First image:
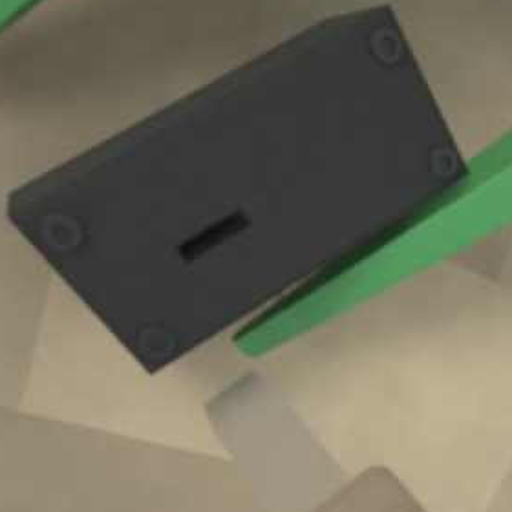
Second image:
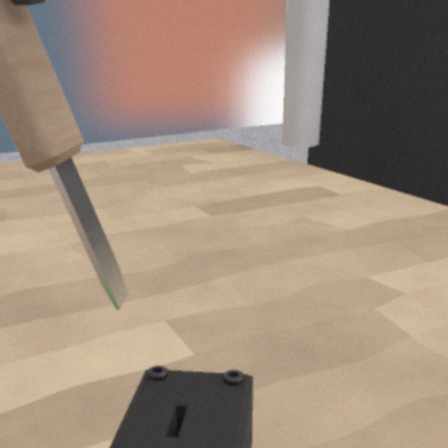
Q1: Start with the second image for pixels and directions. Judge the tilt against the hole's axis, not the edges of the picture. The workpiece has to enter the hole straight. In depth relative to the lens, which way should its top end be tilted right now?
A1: Toward the lens

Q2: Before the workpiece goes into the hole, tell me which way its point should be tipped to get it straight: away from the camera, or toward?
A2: Away

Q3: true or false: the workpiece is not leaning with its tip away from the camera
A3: true

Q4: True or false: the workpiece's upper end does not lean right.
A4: true

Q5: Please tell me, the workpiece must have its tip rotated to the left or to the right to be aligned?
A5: To the left.

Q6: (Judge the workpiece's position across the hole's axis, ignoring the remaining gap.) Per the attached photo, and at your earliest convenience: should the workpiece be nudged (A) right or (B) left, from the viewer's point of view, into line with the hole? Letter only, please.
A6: A

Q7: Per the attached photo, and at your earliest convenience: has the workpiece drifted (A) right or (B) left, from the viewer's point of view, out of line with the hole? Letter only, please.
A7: B

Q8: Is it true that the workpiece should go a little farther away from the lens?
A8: No
